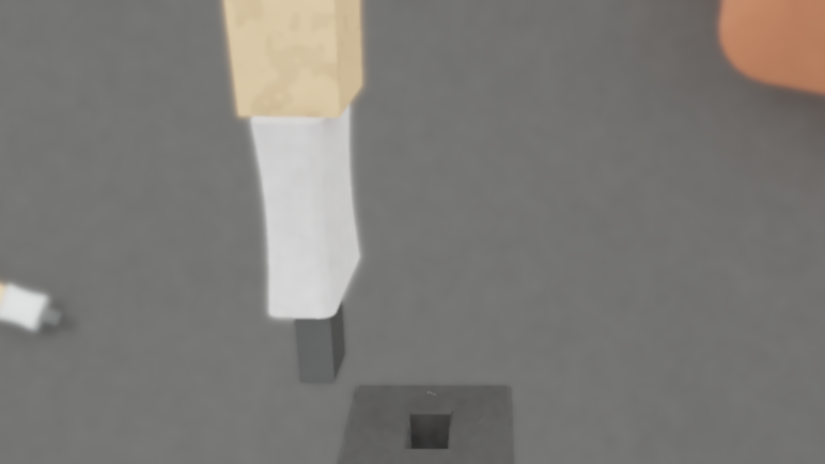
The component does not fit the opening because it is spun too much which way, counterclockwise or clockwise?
clockwise
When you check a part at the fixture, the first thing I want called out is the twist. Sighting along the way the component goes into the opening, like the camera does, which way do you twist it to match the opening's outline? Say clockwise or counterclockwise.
counterclockwise
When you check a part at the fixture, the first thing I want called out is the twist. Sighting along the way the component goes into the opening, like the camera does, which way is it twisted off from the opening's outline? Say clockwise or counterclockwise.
clockwise
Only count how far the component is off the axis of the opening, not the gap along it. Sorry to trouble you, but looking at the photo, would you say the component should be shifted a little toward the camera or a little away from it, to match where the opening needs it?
toward
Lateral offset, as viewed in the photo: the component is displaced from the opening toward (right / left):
Left
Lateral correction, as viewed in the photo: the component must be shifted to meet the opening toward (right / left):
Right
